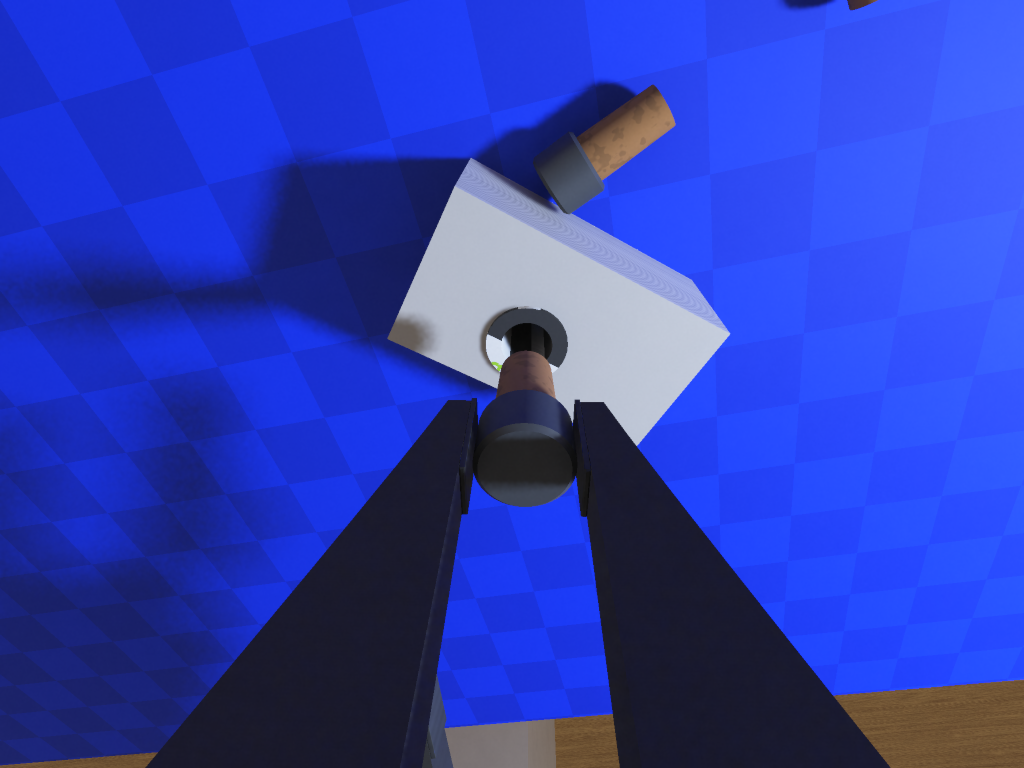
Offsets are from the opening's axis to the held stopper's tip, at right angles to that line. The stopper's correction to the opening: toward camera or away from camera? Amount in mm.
Away from camera, 4 mm.
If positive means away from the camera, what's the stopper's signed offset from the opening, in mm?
-4 mm
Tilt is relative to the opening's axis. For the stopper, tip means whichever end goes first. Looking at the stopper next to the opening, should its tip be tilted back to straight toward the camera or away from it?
Its tip should be tilted back toward the camera.
